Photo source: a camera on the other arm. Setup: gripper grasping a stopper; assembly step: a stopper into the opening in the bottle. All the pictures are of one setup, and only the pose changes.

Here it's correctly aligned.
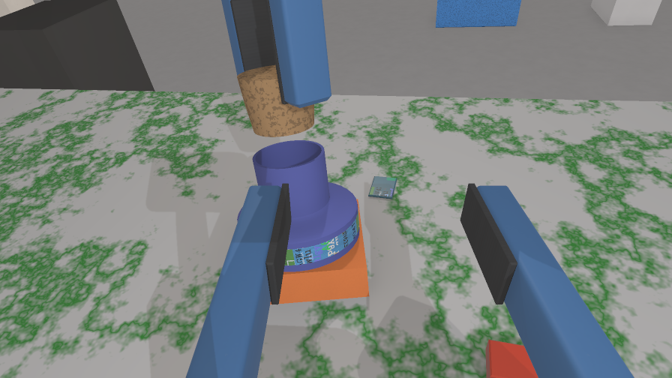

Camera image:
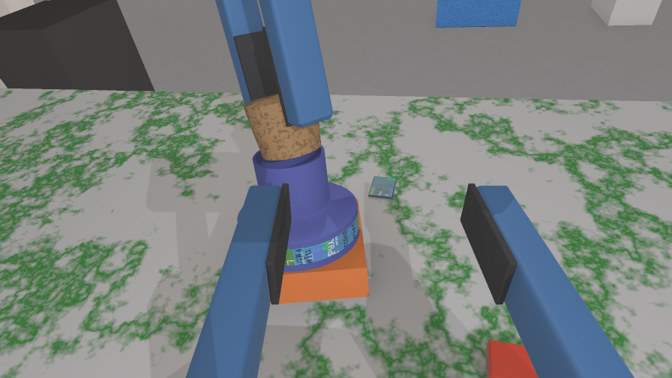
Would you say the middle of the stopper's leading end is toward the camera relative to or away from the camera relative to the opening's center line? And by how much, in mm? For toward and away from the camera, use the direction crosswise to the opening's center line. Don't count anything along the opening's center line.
1.8 mm toward
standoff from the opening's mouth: 2.2 mm

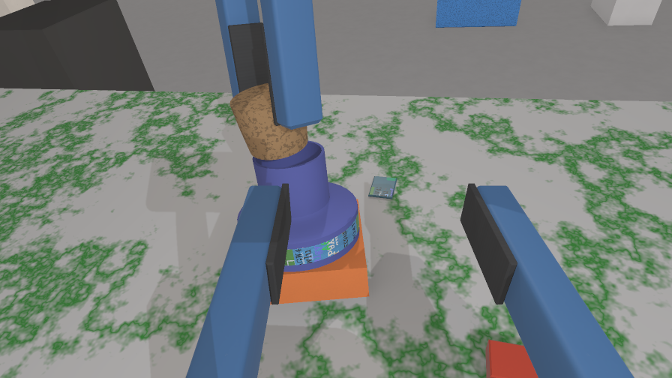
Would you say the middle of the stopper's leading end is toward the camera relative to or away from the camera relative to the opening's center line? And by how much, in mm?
2.9 mm away
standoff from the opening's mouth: 4.3 mm

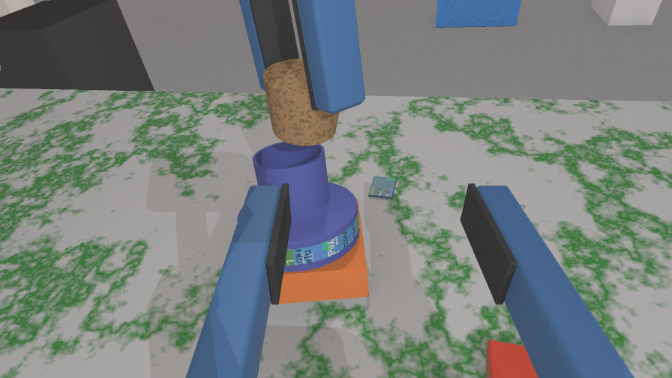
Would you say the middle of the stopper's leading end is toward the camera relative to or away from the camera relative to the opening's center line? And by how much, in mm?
8.3 mm toward
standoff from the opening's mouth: 14.8 mm

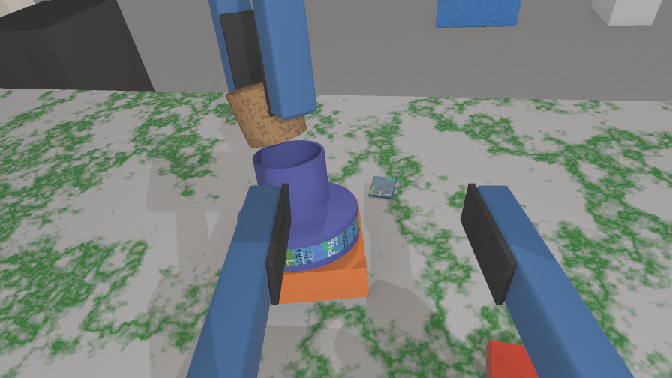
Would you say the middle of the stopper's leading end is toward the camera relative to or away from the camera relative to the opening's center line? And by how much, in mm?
1.1 mm away
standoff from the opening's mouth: 8.9 mm
